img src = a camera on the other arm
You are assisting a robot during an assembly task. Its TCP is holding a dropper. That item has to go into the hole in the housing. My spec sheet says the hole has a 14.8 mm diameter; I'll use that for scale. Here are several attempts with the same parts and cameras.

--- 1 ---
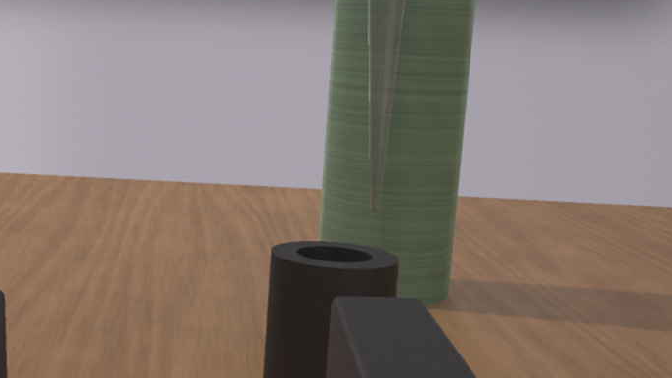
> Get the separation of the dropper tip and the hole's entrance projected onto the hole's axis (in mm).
14.0 mm

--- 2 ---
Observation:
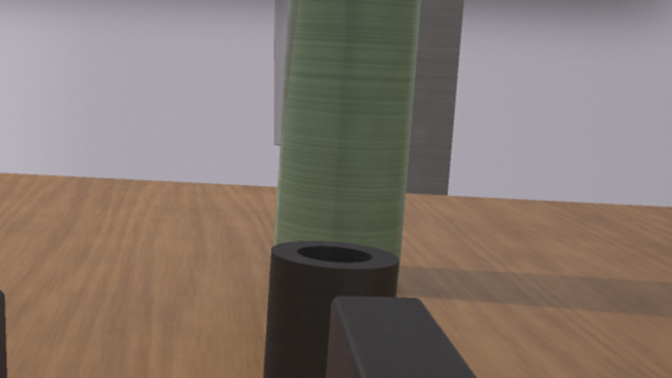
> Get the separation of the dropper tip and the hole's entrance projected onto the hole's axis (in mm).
21.1 mm

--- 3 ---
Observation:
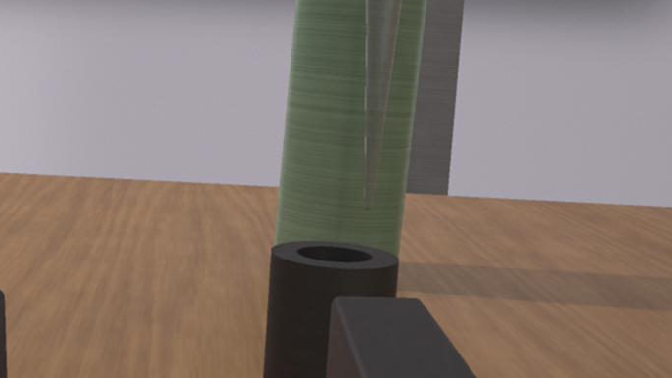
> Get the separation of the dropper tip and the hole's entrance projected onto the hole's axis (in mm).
8.7 mm

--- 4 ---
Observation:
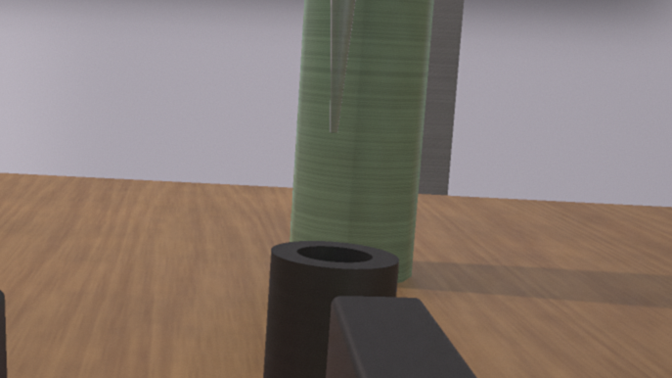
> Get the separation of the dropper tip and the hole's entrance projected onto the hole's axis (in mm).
23.1 mm

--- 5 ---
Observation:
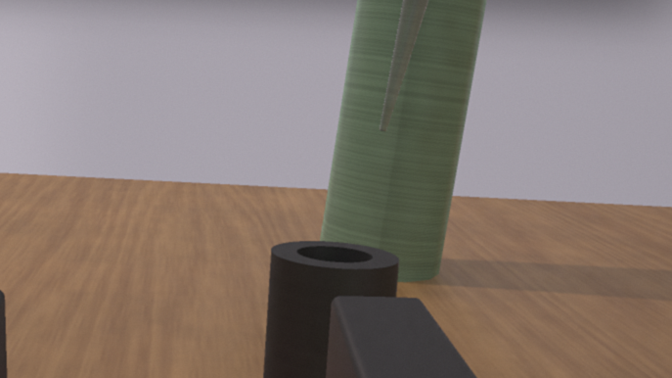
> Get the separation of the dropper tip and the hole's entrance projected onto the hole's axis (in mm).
22.5 mm

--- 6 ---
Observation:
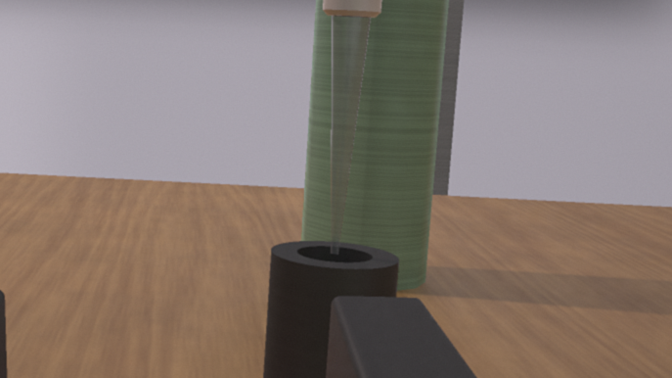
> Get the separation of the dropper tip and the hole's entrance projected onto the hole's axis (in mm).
0.1 mm

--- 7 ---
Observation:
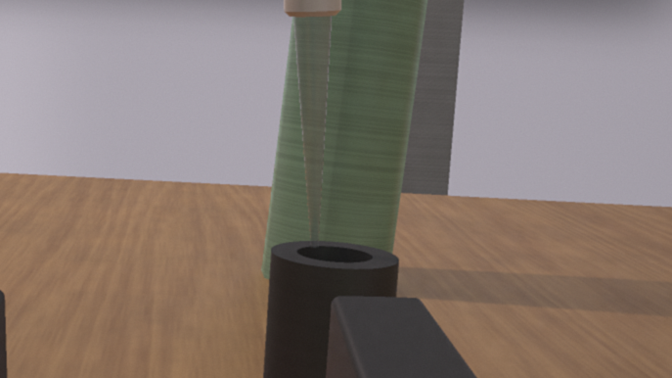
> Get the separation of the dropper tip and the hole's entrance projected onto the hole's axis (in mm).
0.2 mm

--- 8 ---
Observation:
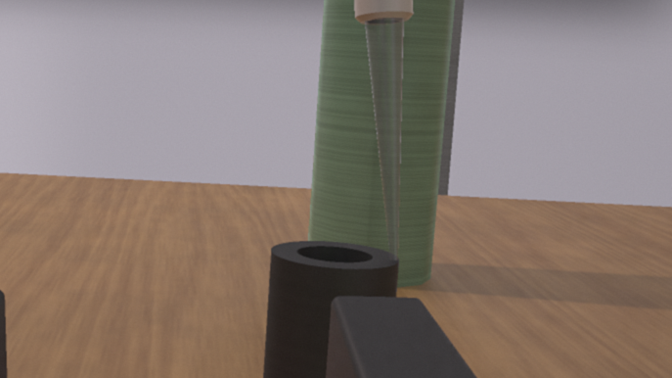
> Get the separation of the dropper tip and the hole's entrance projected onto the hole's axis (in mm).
0.3 mm
